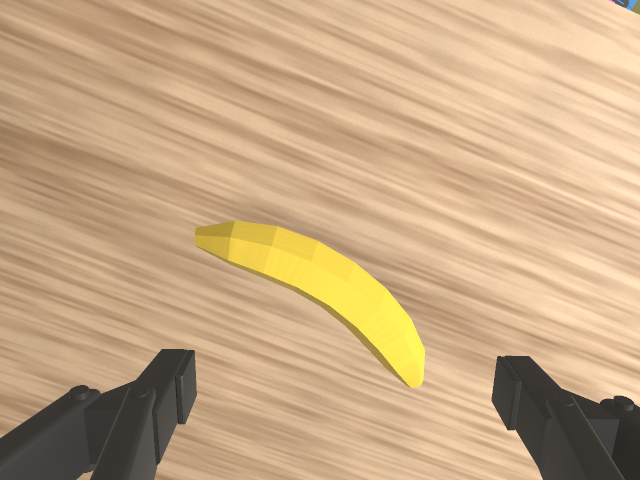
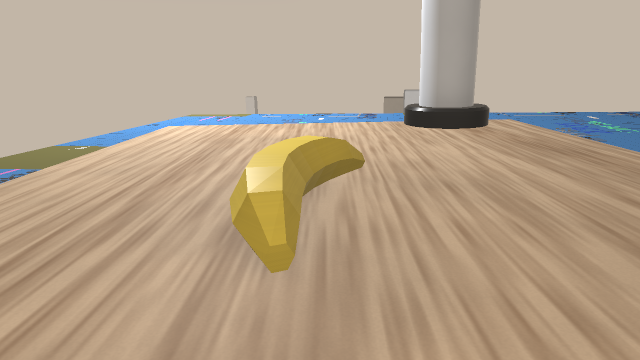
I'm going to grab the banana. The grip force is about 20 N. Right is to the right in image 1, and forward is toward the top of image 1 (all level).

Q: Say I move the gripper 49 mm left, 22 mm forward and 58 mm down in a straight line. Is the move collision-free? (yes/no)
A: yes
